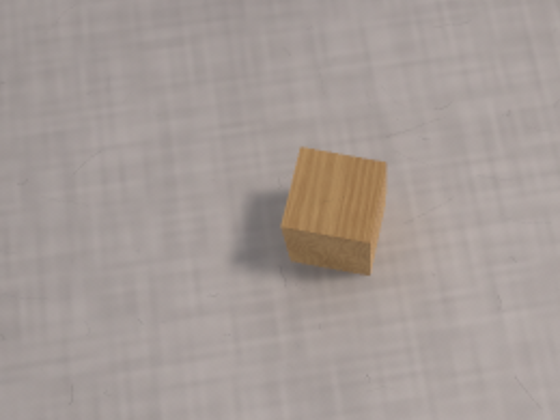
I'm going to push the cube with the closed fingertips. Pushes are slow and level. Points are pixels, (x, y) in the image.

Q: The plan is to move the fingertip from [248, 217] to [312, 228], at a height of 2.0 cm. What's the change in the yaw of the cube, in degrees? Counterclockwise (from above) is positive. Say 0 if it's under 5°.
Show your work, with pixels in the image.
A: In the image, it goes mostly right.
The center of mass is at [336, 213].
The push's line passes below the center of mass.
Pushing right, below the center of mass, turns it counterclockwise.
Answer: 31
